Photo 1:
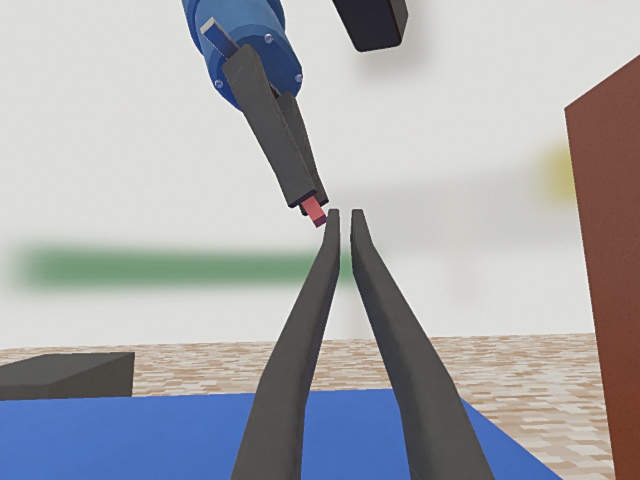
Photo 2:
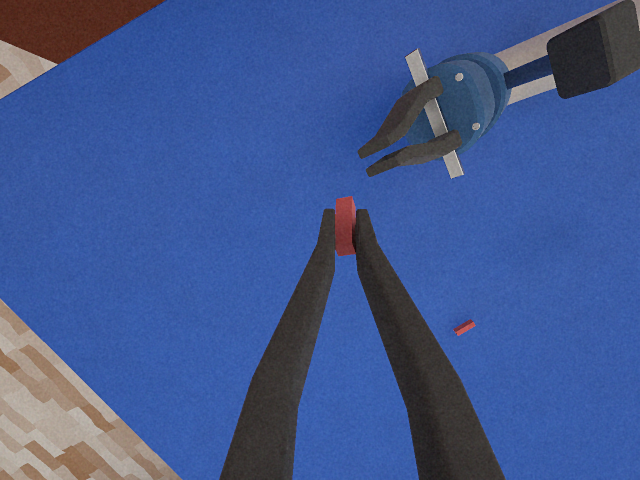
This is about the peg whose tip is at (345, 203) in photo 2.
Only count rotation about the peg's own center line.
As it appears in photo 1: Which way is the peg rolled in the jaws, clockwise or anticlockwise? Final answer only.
clockwise
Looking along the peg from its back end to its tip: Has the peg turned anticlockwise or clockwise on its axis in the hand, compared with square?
anticlockwise
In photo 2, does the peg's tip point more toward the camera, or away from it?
away
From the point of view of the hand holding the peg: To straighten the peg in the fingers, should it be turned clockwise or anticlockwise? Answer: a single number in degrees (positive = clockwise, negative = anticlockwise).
16
